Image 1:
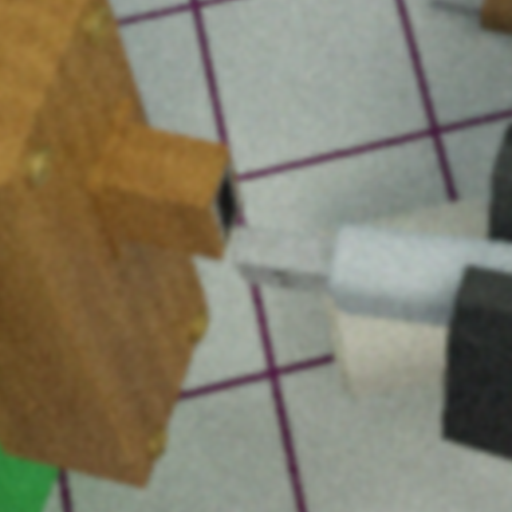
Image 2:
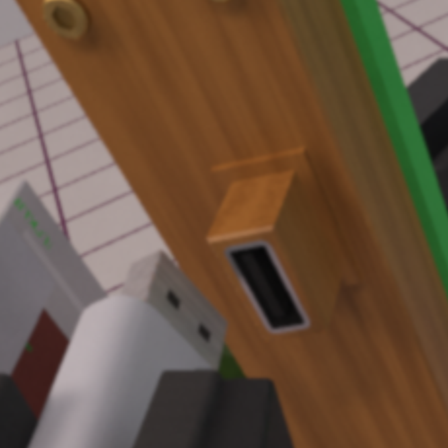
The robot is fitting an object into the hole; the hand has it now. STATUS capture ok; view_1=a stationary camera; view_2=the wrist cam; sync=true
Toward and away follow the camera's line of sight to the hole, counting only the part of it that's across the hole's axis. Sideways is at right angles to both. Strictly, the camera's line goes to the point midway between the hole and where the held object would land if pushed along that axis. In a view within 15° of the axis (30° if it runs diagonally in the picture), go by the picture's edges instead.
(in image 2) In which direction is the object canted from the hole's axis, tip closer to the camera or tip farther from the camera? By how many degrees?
4° farther

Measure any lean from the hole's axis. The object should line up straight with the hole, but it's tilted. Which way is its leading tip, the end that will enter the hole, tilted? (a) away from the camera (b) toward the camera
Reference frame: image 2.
a

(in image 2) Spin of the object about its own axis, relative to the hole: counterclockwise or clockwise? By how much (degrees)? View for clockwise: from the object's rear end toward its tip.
11° counterclockwise

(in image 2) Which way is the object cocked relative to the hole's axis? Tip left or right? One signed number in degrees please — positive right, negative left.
-5
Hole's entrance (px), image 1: (226, 204)
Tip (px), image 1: (240, 254)
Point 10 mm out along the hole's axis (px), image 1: (302, 222)
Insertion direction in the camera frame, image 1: [-0.97, -0.20, 0.15]
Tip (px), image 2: (181, 293)
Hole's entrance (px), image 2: (268, 288)
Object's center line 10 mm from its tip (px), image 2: (166, 348)
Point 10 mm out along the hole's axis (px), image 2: (250, 340)
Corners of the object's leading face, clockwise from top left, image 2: (130, 262), (162, 247), (229, 322), (199, 335)
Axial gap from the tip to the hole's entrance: 5 mm
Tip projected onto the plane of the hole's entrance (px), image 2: (193, 268)
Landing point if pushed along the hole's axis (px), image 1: (201, 245)
